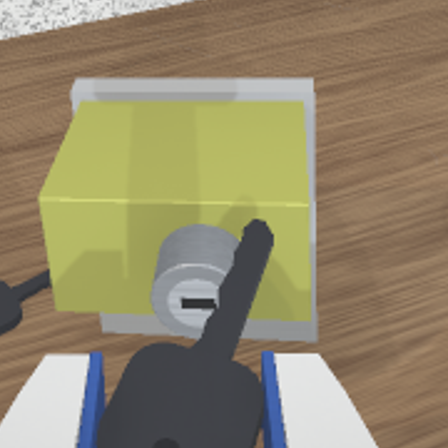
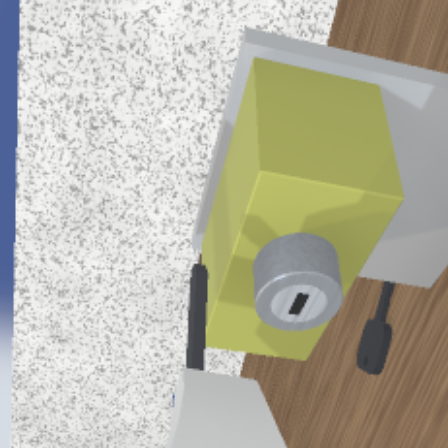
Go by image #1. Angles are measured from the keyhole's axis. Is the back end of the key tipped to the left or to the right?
left
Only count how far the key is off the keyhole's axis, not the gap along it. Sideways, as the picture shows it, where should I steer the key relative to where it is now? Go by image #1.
Further left
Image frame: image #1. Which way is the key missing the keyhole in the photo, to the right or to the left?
It's missing it to the right.
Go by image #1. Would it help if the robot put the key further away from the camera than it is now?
Yes
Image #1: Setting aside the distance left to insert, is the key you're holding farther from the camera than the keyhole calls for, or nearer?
Nearer
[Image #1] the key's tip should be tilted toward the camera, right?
no
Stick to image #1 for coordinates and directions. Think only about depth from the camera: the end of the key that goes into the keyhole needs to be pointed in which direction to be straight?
Away from the camera
